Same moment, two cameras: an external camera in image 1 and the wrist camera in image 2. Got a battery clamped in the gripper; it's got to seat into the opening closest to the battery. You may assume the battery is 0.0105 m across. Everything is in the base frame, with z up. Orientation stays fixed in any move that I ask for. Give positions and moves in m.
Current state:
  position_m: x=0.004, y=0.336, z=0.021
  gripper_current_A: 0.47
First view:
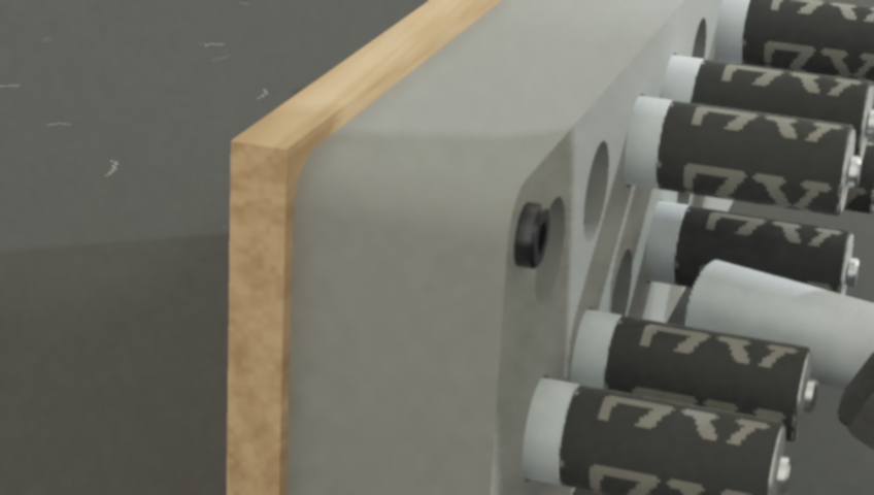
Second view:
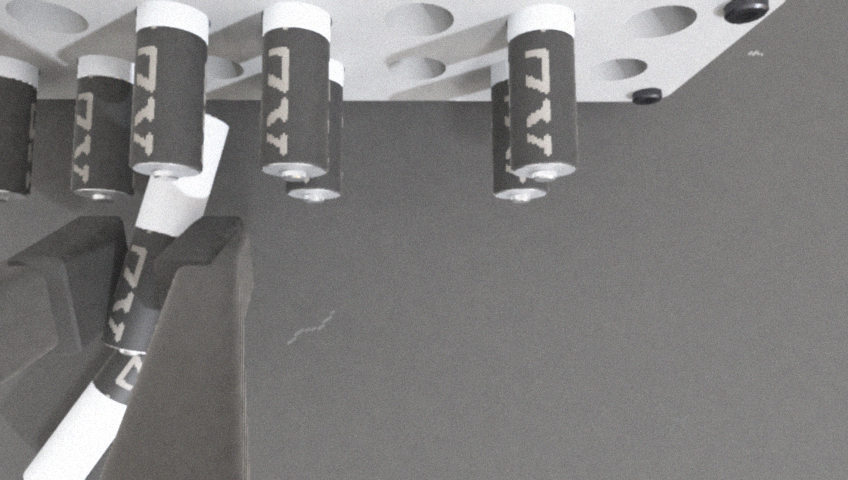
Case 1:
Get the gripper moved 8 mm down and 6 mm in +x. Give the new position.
x=0.010, y=0.336, z=0.013

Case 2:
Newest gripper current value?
0.47 A
